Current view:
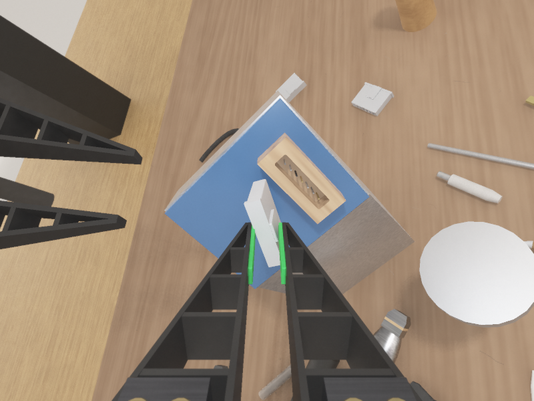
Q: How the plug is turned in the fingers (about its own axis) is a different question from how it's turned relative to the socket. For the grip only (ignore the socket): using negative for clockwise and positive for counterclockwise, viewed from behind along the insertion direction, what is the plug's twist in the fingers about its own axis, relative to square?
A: 18°

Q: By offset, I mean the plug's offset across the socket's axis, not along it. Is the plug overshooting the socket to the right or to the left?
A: left

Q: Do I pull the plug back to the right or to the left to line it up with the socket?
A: right

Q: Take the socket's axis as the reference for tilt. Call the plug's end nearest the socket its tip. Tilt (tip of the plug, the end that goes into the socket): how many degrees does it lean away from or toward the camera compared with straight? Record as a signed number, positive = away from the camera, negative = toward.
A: -3°

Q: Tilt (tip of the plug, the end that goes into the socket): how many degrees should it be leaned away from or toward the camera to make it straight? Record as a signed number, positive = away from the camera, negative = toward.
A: 3°

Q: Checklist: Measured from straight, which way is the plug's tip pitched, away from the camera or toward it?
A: The tip is pitched 3° toward the camera.

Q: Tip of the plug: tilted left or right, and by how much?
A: Right by 6°

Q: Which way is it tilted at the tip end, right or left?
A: right

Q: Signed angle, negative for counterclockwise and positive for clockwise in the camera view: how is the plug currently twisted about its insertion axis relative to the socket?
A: 26°

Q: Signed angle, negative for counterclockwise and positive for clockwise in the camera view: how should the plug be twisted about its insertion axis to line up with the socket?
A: -26°

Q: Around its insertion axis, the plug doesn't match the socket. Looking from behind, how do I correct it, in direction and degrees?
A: Counter-clockwise by 26°

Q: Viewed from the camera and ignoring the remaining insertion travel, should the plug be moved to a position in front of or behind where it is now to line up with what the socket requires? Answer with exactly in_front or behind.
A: in_front

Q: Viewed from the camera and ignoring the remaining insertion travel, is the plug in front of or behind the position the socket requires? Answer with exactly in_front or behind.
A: behind
